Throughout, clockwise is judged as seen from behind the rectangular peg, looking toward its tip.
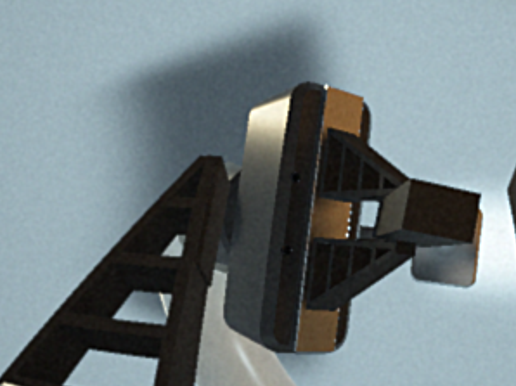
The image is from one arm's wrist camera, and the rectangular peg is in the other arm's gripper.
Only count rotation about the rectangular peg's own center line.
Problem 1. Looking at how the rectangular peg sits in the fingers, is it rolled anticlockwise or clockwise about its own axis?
Anticlockwise

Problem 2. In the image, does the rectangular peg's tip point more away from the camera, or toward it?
Toward
